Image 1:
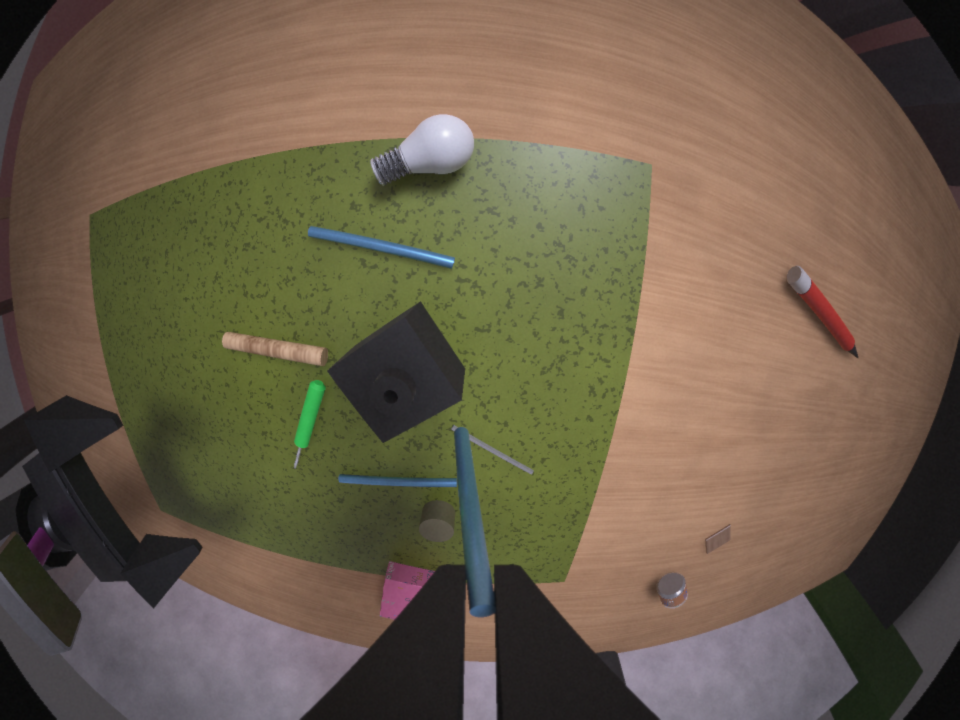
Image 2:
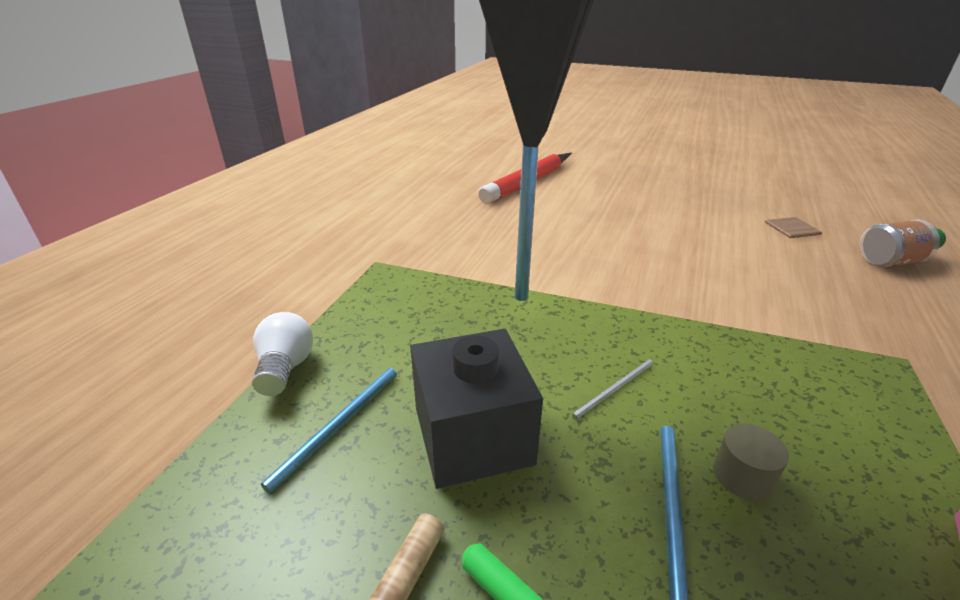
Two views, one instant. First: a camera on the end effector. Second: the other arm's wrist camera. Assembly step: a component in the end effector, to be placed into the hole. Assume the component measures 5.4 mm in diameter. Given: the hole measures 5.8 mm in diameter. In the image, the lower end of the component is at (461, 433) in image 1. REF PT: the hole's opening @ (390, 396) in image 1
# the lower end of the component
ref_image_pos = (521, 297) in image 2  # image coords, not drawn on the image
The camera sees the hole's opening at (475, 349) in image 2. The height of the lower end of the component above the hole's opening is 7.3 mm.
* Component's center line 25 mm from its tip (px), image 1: (465, 474)
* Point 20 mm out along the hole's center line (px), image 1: (376, 422)
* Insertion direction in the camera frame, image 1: [0.00, -0.33, 0.94]
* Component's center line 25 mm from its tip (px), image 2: (525, 238)
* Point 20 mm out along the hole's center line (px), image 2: (475, 304)
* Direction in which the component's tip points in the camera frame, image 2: [-0.01, 0.88, 0.47]
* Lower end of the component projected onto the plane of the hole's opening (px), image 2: (520, 312)
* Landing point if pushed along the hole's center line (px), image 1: (462, 423)

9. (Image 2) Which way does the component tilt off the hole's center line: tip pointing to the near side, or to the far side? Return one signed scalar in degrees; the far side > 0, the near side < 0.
-6

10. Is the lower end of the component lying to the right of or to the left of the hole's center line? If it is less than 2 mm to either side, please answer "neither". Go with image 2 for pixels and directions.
Right

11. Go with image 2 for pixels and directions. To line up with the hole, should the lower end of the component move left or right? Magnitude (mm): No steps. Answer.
Left, 17 mm

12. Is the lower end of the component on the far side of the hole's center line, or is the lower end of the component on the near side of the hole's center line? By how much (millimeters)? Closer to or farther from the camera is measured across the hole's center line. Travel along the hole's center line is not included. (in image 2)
Far side, 24 mm

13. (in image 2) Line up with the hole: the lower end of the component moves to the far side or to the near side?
Near side
